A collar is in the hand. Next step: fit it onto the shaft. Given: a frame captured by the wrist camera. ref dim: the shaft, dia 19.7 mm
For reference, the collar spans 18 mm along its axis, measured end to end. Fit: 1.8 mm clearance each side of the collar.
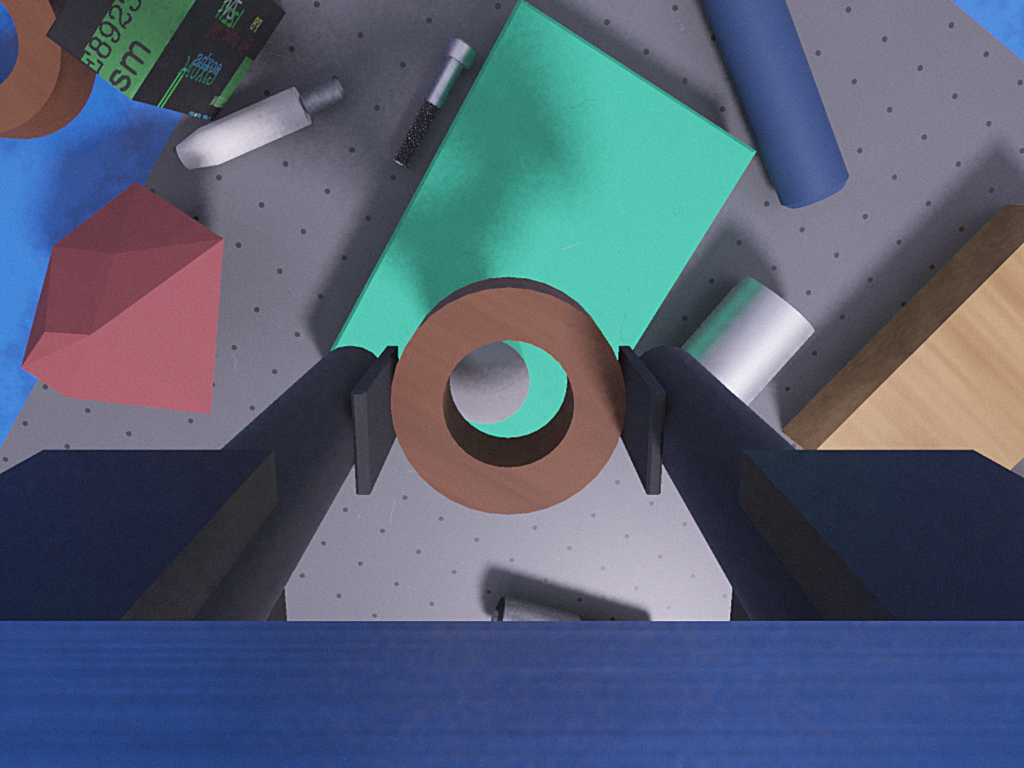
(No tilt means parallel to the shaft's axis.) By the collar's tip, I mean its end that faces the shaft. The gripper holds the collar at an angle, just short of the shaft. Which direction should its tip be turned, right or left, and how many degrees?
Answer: Left, 3 degrees
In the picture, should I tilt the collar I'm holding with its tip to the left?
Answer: Yes
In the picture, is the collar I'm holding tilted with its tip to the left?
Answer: No
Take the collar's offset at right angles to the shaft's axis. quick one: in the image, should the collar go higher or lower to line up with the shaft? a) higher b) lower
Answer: b
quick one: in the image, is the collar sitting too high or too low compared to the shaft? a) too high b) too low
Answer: a
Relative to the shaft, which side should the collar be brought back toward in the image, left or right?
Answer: Left
